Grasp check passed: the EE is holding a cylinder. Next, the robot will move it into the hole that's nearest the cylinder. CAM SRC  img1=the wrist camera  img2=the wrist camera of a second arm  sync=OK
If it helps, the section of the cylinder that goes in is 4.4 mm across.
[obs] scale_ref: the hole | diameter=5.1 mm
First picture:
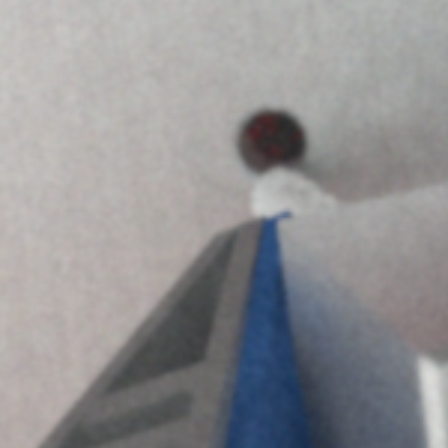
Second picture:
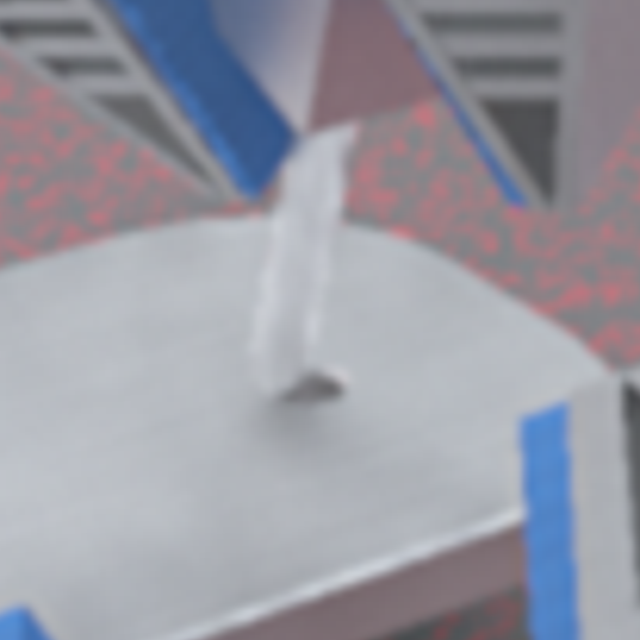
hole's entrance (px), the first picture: [271, 145]
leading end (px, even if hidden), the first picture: [273, 189]
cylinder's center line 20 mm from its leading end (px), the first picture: [349, 257]
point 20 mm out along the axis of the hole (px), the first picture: [230, 217]
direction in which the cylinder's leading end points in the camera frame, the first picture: [-0.37, -0.05, 0.93]
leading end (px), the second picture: [273, 390]
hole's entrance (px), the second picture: [311, 384]
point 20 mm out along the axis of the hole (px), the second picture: [303, 138]
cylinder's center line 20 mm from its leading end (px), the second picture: [311, 192]
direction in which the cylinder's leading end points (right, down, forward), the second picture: [-0.15, 0.76, 0.64]
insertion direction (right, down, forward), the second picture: [0.02, 0.93, 0.38]
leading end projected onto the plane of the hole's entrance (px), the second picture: [274, 395]
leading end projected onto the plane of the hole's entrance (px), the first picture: [274, 188]
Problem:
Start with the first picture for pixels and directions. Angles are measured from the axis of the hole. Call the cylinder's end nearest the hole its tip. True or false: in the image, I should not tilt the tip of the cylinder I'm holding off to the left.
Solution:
True
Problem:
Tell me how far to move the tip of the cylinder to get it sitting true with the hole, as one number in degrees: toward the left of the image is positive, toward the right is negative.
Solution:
-20°
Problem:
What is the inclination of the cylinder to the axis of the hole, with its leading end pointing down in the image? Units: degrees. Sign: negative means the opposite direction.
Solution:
1
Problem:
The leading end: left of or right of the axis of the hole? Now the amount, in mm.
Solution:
0 mm
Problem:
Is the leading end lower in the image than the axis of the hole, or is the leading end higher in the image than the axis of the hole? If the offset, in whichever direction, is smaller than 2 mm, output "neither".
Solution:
lower
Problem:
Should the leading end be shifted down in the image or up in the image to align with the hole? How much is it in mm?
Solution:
3 mm up
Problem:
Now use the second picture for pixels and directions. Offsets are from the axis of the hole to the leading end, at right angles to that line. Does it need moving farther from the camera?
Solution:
Yes.
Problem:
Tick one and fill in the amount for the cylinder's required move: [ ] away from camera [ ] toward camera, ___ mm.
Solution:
Away from camera, 1 mm
